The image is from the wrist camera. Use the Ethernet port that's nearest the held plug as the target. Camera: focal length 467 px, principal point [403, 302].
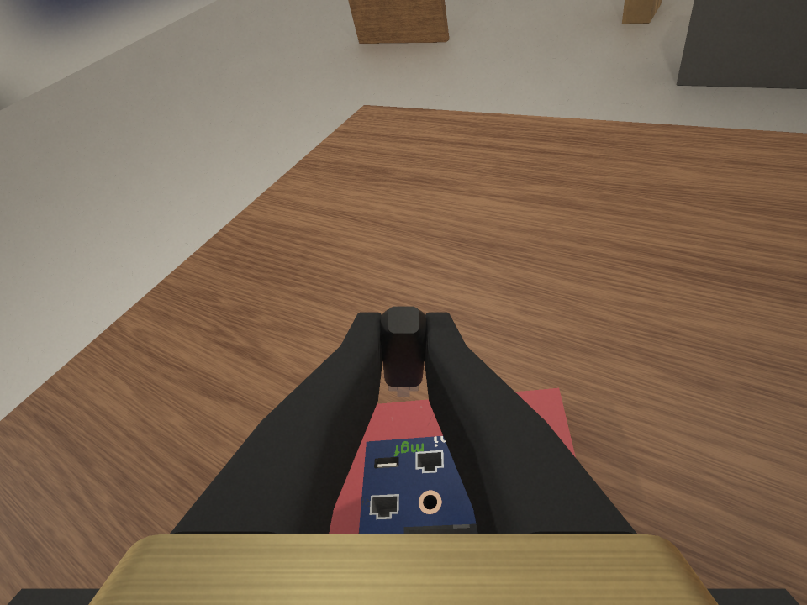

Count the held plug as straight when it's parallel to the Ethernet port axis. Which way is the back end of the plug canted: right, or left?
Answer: It's canted right.
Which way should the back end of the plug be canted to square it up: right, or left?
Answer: It should be canted left.
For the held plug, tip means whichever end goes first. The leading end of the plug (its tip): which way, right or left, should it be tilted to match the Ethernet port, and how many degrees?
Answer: Right, 6.7°
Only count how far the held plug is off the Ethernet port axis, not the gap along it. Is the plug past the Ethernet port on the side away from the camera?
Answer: Yes
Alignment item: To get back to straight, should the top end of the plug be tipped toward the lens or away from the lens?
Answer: The top end should be tipped 16.9° away from the lens.
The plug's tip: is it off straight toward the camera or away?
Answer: Away, by 16.9°.
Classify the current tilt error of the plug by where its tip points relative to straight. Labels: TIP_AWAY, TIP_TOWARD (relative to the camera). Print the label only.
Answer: TIP_AWAY
